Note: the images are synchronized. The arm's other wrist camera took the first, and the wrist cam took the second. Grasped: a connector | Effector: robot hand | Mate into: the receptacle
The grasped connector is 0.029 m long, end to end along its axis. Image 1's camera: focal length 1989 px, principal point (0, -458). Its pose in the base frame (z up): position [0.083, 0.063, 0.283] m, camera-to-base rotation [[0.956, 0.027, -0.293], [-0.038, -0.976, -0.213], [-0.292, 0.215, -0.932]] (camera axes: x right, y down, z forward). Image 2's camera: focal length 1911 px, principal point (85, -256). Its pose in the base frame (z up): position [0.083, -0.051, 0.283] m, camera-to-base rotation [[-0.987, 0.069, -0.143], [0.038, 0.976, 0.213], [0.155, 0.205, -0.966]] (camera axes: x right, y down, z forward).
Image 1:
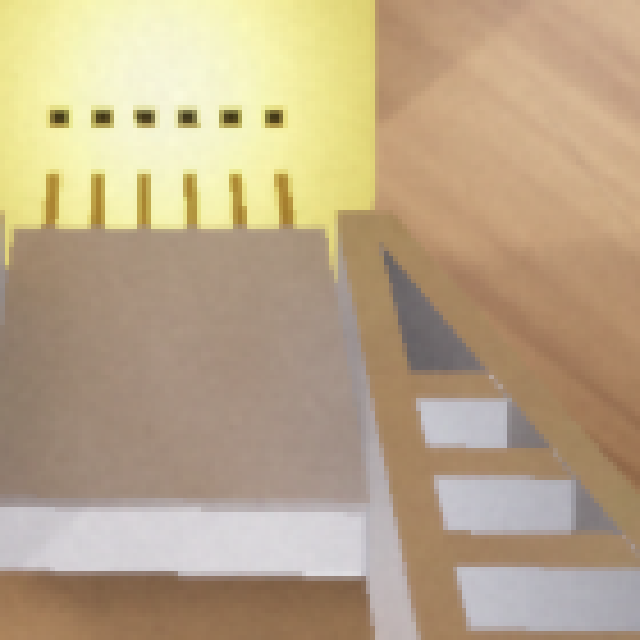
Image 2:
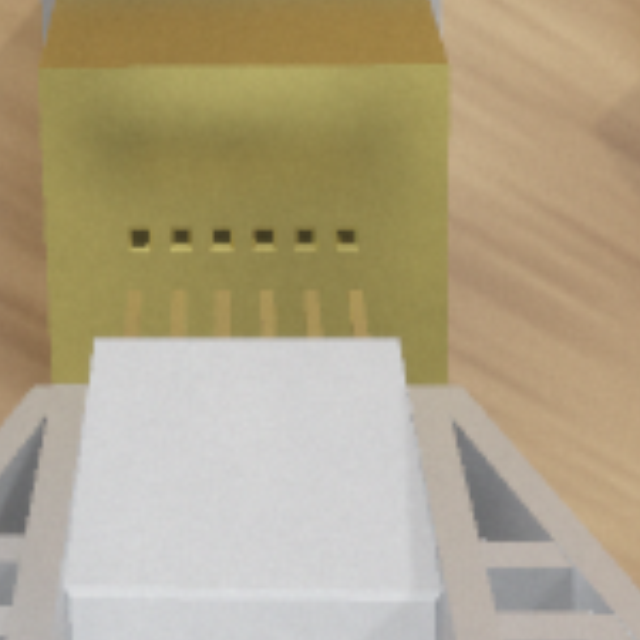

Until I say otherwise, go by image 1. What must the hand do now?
It's lined up and straight, so guide it straight in.
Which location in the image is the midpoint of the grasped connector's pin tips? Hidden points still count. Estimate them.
(167, 177)
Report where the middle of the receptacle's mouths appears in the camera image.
(166, 117)
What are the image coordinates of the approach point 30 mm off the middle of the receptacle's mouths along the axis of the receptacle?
(174, 450)
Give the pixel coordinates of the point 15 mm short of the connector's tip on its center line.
(170, 339)
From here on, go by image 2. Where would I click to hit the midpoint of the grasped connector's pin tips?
(244, 296)
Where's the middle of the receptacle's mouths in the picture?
(243, 239)
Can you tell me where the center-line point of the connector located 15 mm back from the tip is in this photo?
(248, 444)
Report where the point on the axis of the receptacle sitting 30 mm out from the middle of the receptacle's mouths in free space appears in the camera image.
(249, 543)
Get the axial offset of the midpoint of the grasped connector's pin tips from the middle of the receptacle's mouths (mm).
6.9
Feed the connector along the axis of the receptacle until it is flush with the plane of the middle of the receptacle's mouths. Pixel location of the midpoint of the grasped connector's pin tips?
(243, 240)
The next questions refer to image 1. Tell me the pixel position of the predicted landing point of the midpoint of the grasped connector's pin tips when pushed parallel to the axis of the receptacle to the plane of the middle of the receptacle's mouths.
(166, 116)
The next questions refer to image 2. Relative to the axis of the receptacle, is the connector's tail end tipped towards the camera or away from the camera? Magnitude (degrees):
0.0°
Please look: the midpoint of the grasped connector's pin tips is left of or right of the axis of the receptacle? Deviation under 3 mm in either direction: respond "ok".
ok
